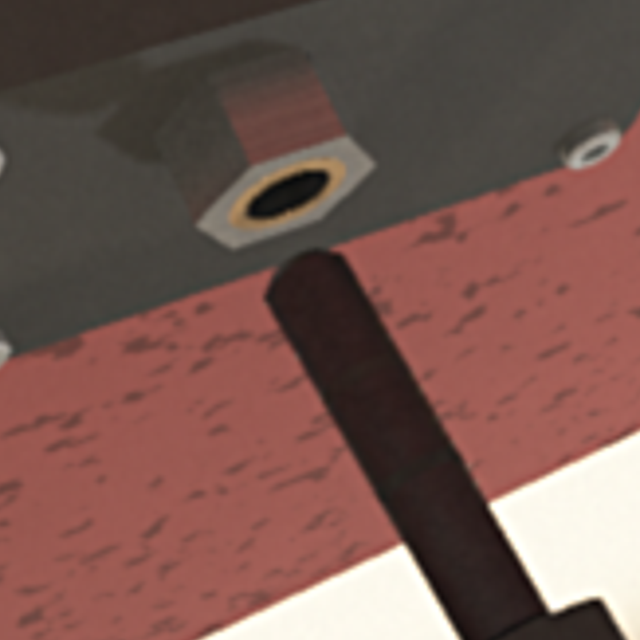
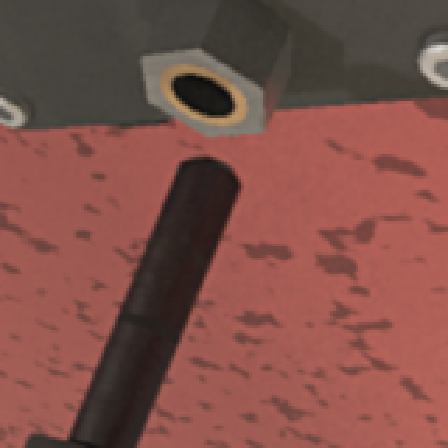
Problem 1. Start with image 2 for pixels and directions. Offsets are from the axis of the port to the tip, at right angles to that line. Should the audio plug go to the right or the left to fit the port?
It should go to the left.
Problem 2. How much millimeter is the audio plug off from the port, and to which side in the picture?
3.7 mm to the right
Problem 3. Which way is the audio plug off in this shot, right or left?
It's off to the right.
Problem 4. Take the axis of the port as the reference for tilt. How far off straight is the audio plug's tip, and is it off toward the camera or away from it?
5°, toward the camera
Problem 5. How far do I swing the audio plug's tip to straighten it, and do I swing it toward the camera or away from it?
5°, away from the camera
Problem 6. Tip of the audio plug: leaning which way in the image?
Left
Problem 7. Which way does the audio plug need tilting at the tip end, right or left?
Right
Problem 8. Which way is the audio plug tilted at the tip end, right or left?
Left
